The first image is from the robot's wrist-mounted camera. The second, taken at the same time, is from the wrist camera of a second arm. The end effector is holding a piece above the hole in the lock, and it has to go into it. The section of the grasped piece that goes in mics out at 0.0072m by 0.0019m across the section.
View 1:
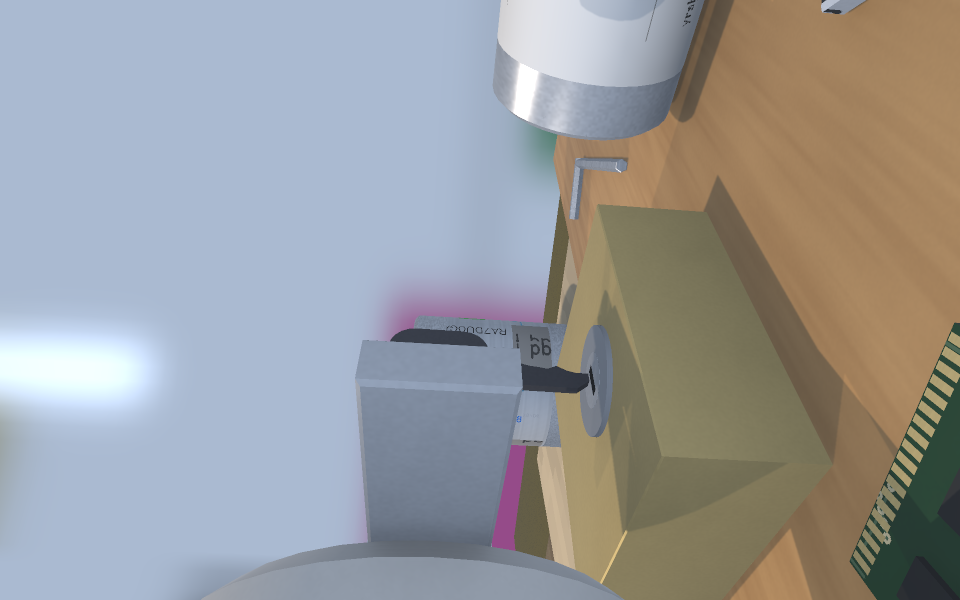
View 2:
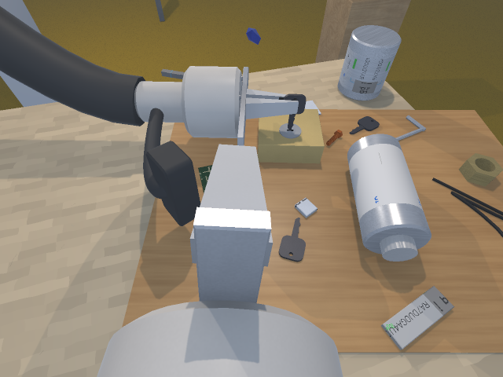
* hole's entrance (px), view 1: [592, 380]
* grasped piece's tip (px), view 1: [588, 379]
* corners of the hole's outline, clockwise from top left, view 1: [591, 364], [595, 389], [593, 396], [588, 371]
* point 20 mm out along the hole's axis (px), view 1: [507, 375]
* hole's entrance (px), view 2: [290, 130]
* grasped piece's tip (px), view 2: [290, 129]
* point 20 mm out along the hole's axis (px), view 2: [292, 116]
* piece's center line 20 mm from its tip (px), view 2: [292, 115]
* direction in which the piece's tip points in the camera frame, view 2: [-0.01, 0.61, 0.79]
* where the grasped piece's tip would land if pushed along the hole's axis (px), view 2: [290, 130]
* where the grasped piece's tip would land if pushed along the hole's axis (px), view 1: [592, 380]
